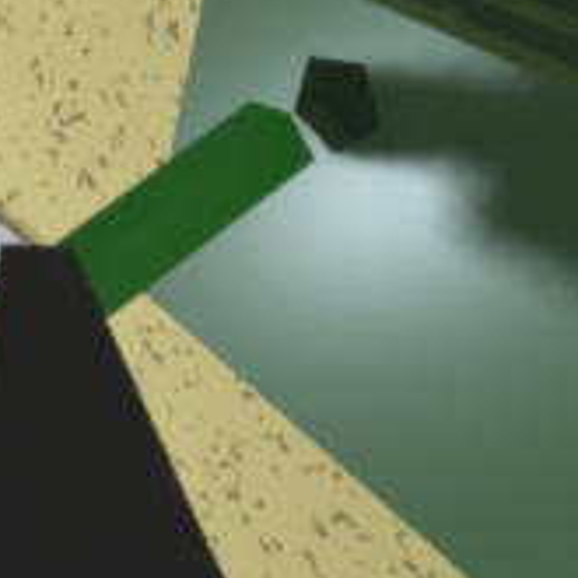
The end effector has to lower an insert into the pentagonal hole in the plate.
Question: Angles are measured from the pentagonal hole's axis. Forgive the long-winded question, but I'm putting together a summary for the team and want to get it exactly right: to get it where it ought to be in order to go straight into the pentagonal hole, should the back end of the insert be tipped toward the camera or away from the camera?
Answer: Toward
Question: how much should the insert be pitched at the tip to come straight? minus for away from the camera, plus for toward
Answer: -16°
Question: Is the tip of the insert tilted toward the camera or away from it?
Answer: toward
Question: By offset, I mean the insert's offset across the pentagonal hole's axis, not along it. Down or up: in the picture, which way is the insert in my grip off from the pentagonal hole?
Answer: down
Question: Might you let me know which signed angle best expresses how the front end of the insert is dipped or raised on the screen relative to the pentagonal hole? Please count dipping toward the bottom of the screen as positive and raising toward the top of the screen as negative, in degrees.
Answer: -16°
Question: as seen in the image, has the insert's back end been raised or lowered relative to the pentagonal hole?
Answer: it's been lowered.
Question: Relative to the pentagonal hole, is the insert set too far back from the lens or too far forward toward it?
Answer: Too far back from the lens, 5.7 mm.
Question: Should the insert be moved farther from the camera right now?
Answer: No
